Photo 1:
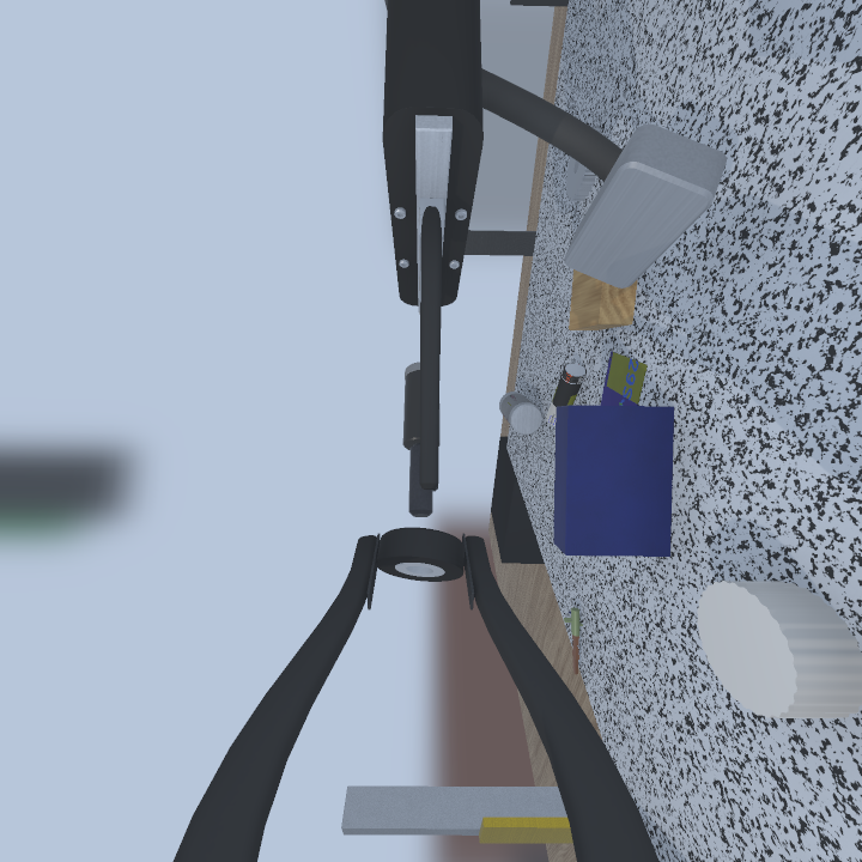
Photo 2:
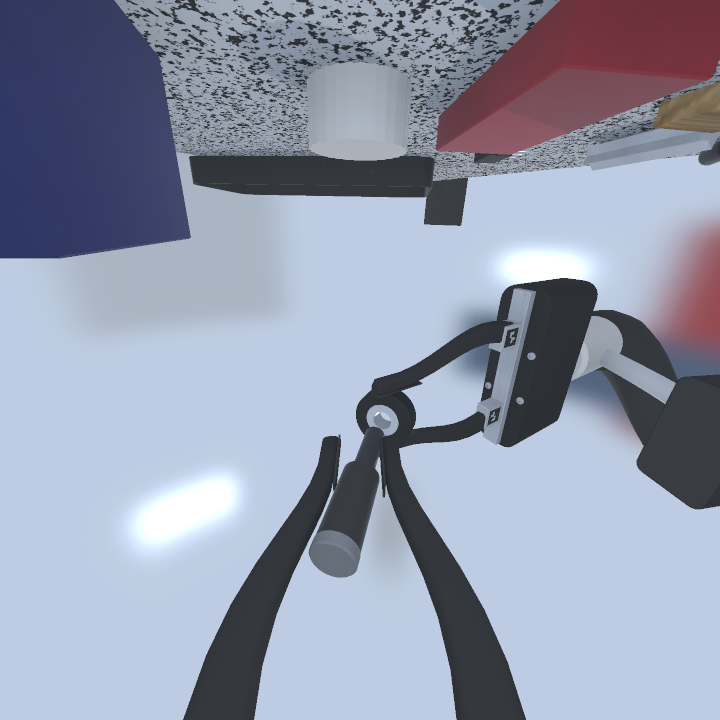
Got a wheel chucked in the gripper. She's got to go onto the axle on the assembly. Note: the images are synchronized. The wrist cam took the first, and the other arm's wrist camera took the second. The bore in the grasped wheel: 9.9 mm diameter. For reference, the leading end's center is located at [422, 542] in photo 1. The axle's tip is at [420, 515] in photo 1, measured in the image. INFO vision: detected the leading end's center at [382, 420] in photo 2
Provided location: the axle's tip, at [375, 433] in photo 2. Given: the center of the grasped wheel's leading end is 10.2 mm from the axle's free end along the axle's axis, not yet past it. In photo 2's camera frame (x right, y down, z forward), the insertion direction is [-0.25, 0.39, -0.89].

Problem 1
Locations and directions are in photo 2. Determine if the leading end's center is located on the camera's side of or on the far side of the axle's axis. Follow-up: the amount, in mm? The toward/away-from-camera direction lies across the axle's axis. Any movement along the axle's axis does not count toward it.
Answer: 1.1 mm to the camera's side
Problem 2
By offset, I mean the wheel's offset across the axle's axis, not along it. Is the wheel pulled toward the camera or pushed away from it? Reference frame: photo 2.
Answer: pulled
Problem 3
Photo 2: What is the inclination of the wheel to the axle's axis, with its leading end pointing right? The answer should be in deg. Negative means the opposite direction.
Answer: -11
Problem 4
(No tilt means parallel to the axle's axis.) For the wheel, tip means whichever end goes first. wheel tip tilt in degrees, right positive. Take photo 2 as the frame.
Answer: -11
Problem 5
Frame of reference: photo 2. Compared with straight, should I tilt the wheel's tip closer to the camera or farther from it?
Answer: Farther from the camera.
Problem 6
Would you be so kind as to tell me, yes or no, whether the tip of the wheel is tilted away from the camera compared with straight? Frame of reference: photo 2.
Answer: No
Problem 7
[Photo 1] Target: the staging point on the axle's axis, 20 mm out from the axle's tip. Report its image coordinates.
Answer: [420, 570]
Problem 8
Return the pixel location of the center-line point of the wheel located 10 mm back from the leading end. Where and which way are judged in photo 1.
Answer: [419, 569]
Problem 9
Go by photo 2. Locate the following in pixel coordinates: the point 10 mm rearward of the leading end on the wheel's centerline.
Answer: [388, 412]
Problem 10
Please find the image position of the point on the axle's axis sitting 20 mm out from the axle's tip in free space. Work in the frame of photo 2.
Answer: [382, 411]
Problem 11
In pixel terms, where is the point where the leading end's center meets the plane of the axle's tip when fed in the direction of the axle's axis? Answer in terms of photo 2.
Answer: [378, 432]
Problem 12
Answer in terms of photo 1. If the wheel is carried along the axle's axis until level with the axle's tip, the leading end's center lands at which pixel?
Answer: [422, 514]
